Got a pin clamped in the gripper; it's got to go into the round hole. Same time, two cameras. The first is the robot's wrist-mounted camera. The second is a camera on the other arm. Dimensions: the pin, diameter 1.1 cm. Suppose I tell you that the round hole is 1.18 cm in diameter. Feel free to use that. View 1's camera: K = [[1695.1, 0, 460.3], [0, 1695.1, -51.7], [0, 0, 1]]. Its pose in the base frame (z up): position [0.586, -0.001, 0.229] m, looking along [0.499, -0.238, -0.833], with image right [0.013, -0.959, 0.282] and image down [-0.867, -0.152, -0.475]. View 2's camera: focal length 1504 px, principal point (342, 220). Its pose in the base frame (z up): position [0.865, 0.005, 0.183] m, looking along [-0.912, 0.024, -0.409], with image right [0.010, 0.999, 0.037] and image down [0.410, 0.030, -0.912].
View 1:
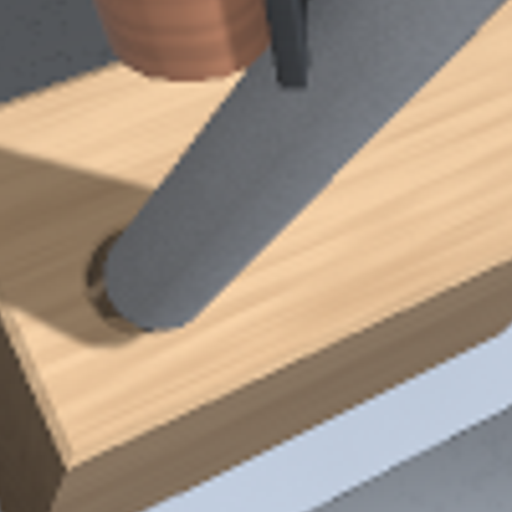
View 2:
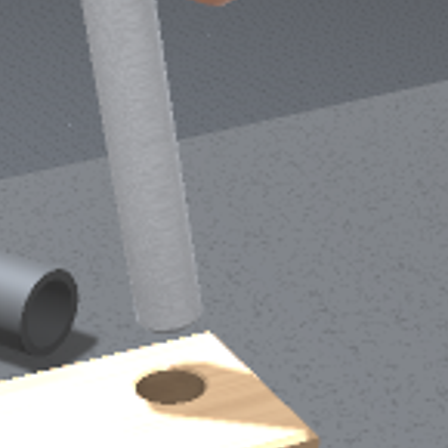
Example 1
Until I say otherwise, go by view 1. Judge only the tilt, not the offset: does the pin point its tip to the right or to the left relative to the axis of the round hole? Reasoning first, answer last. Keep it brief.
Tip at (154, 281)
50 mm back along its center line: (326, 83)
If it were straight, that would be at (241, 75)
The difference has a component of 81.8 px to the right
At about 13.16 px/mm, that's 81.8 / 13.16 = 6.2 mm
Its tail end leans asin(6.2 / 50) = 7° that way, so its tip points to the left
So: left
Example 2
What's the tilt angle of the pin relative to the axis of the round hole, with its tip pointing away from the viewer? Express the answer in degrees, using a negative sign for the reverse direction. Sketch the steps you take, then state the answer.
Tip at (154, 281)
50 mm back along its center line: (326, 83)
If it were straight, that would be at (241, 75)
The difference has a component of 26.6 px away from the viewer
At about 11.79 px/mm, that's 26.6 / 11.79 = 2.3 mm
Its tail end leans asin(2.3 / 50) = 3° that way, so its tip points toward the viewer
So: -3
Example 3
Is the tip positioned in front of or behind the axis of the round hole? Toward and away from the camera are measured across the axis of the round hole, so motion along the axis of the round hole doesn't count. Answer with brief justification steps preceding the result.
View 1: tip at (154, 281), round hole at (144, 276)
View 2: tip at (171, 323), round hole at (170, 384)
Let g be the gap along the axis, d the offset away from view 1's camera, and s the offset to the right in view 1
s ≈ 1.2 mm
In view 1 it looks -0.2 mm out along the axis: 0.33 g + 0.94 d - 0.01 s = -0.2
In view 2 it looks 10.2 mm out along the axis: 0.86 g - 0.47 d + 0.18 s = 10.2
Solving: g = 9.6 mm, d = -3.6 mm
So: in front
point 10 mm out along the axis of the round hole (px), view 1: (157, 245)
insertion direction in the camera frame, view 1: [-0.28, 0.48, 0.83]
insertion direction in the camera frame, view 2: [-0.04, 0.91, 0.41]
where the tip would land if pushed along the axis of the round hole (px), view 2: (171, 373)
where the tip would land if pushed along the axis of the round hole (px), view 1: (142, 310)
